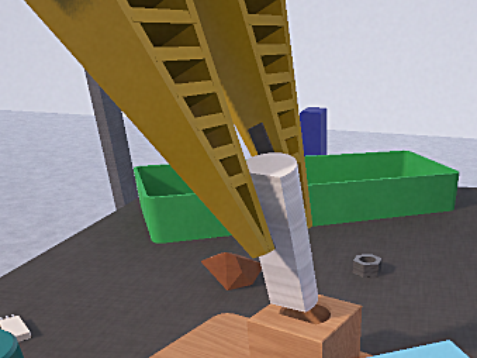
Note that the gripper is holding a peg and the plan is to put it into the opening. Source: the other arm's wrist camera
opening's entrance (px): x=306, y=312
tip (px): x=294, y=299
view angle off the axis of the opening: 62°
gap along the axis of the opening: 7 mm
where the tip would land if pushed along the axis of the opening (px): x=294, y=314
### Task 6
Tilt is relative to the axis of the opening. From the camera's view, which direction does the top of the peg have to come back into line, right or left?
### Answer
Right
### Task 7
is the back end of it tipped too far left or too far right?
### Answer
left
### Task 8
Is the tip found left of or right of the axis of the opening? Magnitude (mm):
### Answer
left, 4 mm
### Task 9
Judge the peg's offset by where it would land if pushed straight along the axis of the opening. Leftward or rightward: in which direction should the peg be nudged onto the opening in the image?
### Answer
Rightward
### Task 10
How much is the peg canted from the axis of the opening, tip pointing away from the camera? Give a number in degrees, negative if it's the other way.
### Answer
12
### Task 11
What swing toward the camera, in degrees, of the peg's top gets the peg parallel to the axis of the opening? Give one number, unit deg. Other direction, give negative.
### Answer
-12
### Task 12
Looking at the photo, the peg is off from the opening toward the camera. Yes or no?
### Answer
Yes
